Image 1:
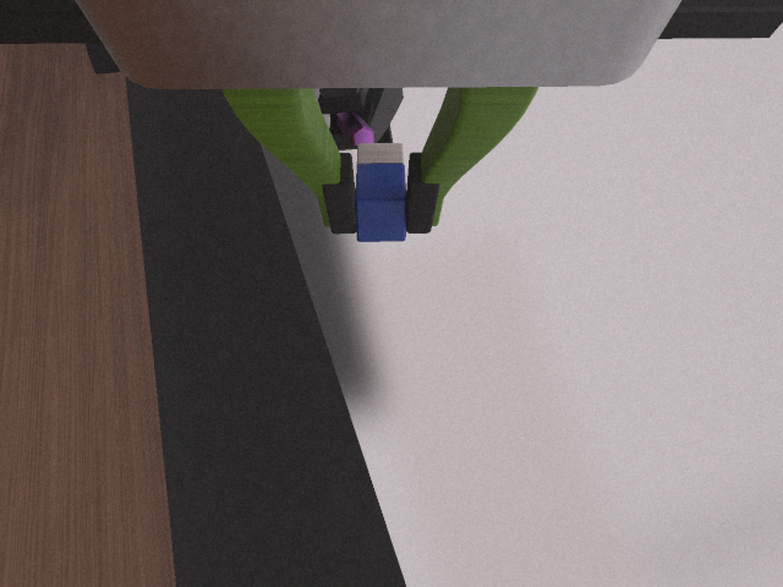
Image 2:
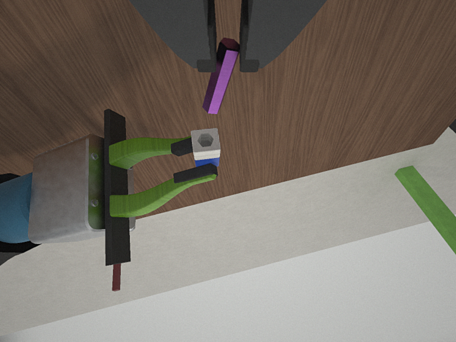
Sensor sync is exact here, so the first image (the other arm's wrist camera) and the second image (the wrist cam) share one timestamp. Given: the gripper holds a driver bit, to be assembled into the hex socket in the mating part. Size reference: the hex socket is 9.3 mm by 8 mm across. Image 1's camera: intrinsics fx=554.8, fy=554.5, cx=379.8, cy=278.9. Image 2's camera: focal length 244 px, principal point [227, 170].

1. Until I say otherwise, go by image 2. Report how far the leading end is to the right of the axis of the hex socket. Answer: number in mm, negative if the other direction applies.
+2.9
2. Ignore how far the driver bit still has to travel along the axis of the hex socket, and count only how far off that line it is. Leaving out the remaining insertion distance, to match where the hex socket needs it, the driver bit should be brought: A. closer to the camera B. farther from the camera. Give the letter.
A
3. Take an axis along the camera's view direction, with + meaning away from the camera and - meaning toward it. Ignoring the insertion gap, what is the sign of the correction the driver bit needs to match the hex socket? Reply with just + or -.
-
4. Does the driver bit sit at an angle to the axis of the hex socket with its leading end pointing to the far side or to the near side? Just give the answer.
near side
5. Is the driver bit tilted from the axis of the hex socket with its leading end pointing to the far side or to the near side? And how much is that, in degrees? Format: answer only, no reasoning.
near side, 16°
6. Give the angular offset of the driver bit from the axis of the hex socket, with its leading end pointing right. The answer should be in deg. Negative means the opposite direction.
-13
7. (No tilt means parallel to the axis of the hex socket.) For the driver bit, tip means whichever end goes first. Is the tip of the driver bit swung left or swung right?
It's swung left.
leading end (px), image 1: [363, 138]
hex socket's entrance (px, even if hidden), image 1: [380, 164]
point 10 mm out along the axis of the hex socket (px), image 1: [380, 147]
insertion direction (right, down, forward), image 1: [0.00, 0.69, -0.72]
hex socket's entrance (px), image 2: [205, 139]
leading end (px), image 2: [210, 108]
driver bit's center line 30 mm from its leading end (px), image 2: [228, 50]
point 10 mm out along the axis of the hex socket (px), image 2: [205, 132]
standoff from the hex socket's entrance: 22.4 mm
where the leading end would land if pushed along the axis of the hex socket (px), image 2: [210, 129]
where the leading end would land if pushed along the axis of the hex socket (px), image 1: [362, 174]
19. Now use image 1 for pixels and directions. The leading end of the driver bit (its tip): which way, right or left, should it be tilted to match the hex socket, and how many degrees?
Left, 13°
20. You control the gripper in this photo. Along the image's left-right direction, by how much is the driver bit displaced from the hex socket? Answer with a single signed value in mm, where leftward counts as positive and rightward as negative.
+5.7 mm
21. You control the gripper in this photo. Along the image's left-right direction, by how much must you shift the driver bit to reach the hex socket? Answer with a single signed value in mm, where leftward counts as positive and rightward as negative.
-5.7 mm
